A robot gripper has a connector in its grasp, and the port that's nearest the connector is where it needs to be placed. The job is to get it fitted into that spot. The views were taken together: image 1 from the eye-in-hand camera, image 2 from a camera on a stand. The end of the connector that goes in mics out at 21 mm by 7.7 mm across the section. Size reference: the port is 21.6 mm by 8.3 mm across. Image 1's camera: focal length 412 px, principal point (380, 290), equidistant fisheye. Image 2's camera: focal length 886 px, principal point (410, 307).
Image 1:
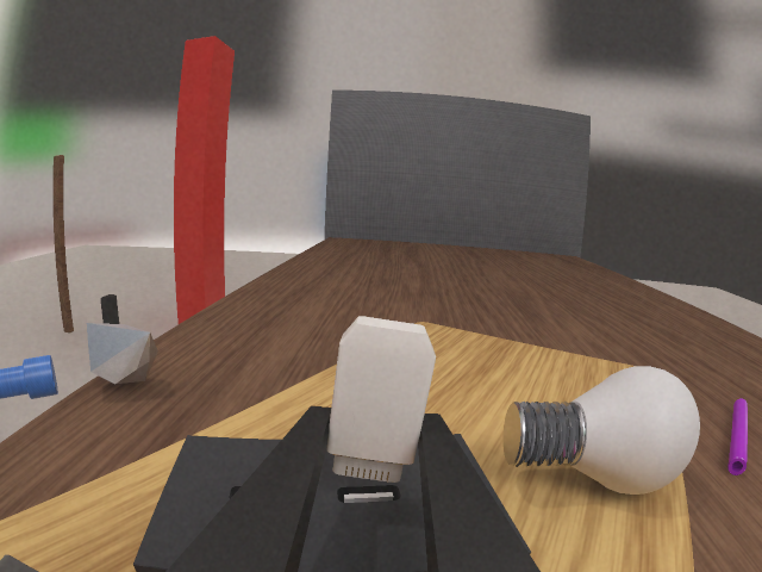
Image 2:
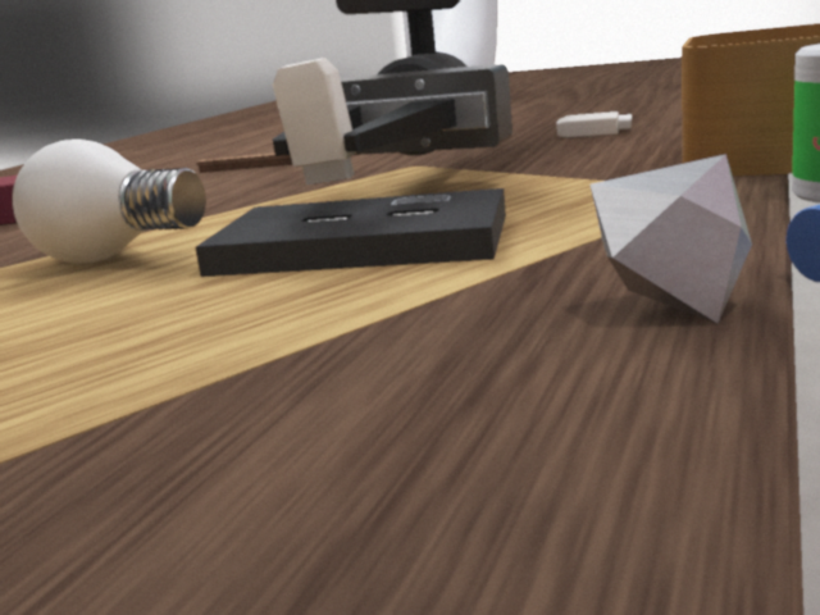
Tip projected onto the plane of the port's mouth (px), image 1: (365, 506)
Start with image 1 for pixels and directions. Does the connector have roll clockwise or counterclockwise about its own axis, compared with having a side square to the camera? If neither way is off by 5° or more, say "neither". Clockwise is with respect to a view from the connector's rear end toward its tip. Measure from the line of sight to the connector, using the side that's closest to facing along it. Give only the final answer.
neither
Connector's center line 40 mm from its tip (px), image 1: (386, 354)
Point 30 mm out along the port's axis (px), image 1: (373, 421)
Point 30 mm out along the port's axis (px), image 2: (316, 146)
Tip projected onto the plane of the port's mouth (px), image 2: (335, 214)
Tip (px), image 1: (366, 472)
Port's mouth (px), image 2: (326, 218)
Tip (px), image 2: (330, 179)
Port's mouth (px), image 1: (368, 493)
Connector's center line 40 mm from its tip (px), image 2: (306, 84)
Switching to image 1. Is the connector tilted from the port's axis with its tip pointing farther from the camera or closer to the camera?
Closer
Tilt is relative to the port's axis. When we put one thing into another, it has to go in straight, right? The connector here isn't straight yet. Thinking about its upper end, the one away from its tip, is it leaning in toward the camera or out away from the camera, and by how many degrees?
Out away from the camera, 3 degrees.
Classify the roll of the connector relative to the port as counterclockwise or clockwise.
Clockwise
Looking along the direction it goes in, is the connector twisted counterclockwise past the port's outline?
No.
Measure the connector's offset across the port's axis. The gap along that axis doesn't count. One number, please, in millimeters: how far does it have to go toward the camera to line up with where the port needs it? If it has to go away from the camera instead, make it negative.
-6.4 mm
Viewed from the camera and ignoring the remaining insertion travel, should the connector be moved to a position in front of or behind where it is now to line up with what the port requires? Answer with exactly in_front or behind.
behind
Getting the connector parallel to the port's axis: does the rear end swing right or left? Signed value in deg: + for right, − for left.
-5
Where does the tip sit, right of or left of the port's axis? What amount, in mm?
Left, 1.1 mm
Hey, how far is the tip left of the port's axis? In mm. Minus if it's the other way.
1.1
